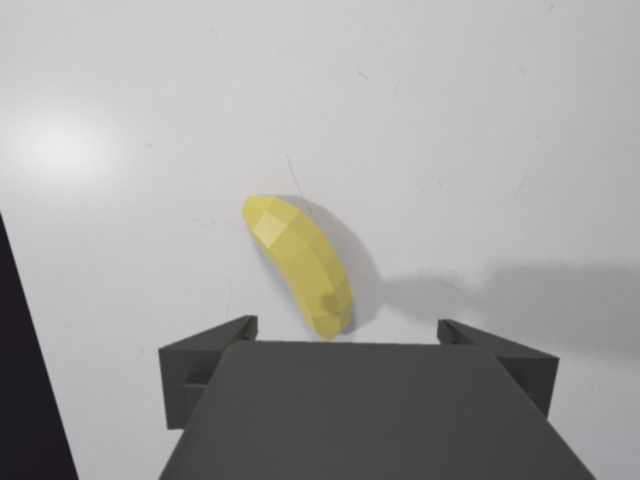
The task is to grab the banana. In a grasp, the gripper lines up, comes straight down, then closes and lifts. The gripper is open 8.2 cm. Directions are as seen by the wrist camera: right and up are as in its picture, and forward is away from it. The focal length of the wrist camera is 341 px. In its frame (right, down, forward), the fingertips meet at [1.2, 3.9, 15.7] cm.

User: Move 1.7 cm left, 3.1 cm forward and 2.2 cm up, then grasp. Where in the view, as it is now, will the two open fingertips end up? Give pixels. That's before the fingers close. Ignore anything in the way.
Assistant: [237, 270] and [386, 272]

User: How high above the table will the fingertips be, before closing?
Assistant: 2.9 cm

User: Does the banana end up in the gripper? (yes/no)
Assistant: no
